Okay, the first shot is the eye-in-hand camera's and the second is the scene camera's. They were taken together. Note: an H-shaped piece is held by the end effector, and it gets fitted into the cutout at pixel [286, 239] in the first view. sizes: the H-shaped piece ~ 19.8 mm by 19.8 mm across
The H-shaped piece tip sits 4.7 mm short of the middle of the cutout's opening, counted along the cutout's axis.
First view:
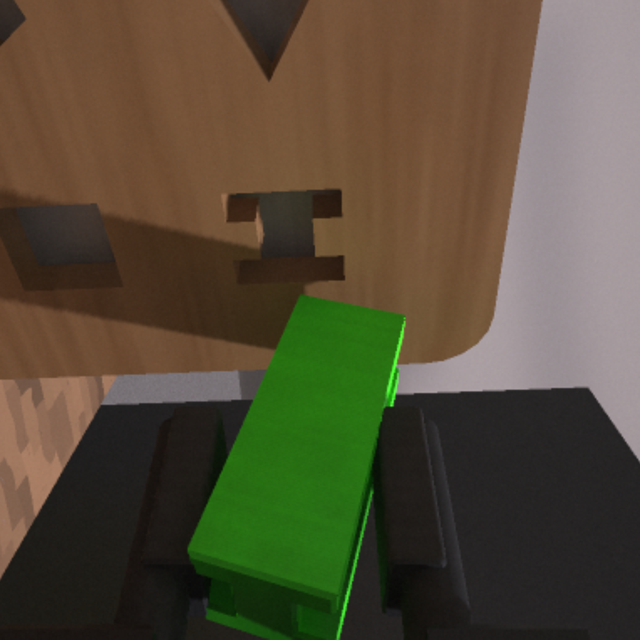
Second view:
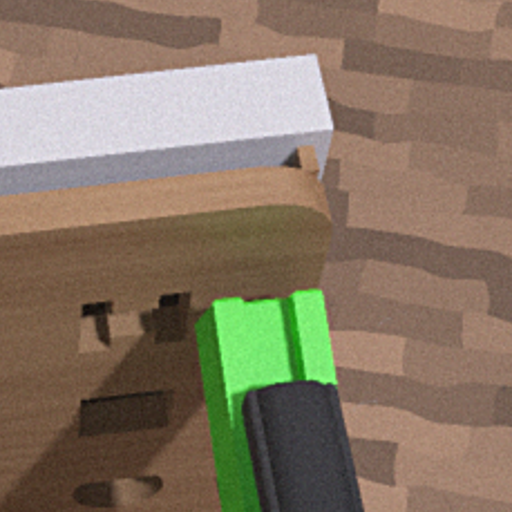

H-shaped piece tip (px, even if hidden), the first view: (351,339)
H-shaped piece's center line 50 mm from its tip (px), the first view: (264,606)
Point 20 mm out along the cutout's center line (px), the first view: (281,317)
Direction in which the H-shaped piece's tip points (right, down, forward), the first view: [0.27, -0.59, 0.76]
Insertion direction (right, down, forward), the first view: [0.00, -0.60, 0.80]
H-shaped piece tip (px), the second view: (256,305)
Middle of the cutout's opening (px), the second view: (134,322)
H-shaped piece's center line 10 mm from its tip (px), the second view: (264,358)
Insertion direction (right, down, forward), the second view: [-0.12, -0.87, 0.47]
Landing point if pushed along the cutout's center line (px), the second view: (251,282)
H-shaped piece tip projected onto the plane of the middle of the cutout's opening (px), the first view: (350,322)

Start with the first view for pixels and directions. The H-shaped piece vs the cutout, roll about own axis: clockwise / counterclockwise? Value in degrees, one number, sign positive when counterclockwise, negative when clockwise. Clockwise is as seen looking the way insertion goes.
-3

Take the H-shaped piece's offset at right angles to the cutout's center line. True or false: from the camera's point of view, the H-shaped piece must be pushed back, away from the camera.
False

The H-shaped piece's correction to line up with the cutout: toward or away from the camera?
Toward

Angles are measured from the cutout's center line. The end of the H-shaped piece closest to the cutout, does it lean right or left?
It leans right.

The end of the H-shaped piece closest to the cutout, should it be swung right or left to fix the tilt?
It should be swung left.

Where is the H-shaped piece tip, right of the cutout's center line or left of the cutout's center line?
Right

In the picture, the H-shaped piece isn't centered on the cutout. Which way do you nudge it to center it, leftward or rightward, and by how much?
Leftward, 12.0 mm
